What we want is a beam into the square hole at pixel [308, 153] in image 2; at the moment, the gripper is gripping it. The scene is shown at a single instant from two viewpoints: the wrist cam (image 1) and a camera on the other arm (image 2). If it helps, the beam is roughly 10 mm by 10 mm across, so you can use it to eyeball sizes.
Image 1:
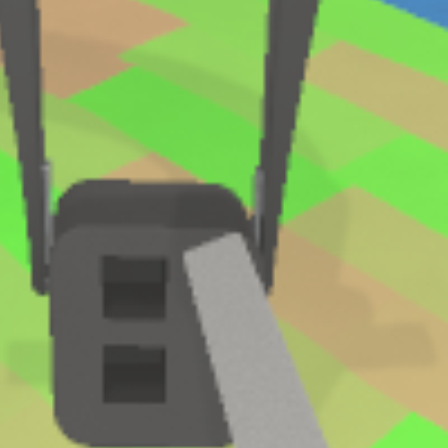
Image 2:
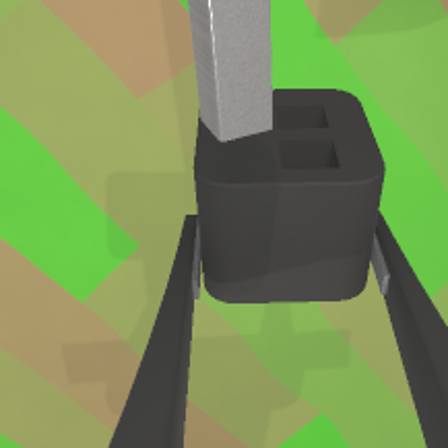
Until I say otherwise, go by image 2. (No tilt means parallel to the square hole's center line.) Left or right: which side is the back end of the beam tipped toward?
Left
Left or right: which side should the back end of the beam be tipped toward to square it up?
Right
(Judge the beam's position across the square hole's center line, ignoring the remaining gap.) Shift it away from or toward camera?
Away
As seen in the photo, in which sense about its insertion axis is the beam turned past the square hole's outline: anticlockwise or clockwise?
anticlockwise
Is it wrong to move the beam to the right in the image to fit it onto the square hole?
No
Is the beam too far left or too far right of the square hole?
left
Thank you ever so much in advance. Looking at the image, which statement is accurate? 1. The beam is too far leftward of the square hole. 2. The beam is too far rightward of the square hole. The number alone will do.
1
